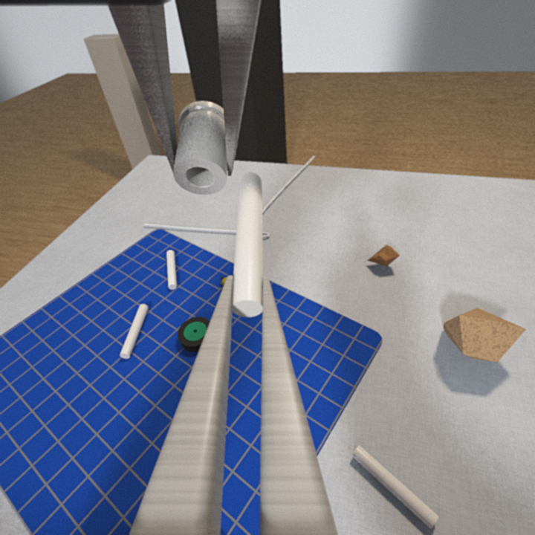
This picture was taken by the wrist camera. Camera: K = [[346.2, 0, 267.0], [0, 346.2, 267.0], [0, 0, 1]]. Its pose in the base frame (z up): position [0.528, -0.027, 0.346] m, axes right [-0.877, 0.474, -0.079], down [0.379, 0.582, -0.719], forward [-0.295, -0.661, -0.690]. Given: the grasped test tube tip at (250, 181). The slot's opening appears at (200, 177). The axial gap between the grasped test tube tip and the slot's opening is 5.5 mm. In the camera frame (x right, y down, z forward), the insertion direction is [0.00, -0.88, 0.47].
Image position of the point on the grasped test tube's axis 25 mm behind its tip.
(249, 215)

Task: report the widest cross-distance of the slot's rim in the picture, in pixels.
29

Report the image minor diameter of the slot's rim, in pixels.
19

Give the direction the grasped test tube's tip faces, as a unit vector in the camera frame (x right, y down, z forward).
[-0.01, -0.77, 0.64]

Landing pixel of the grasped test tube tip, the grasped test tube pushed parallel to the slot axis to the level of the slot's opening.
(251, 172)

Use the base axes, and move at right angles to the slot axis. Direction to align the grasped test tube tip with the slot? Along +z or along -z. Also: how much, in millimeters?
1.4 mm -z

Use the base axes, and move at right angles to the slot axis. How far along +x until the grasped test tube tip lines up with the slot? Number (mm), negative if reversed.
22.6

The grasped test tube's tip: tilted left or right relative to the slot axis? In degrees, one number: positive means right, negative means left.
1

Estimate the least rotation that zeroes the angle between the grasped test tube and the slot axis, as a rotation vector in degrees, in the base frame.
[-10, 5, -2]

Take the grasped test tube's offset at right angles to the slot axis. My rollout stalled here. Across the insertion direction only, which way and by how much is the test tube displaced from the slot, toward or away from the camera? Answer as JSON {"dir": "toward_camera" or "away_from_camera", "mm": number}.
{"dir": "toward_camera", "mm": 7.7}

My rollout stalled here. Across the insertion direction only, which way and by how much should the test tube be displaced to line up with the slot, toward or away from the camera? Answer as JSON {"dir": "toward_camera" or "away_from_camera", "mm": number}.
{"dir": "away_from_camera", "mm": 7.7}

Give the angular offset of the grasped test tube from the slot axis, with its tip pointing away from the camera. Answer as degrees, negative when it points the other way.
12

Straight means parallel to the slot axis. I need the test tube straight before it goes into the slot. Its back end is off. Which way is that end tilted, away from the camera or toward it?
Toward the camera.

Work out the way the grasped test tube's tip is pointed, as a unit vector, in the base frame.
[-0.47, -0.88, 0.12]

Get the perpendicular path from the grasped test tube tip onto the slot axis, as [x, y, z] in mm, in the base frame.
[22.6, -13.5, -1.4]
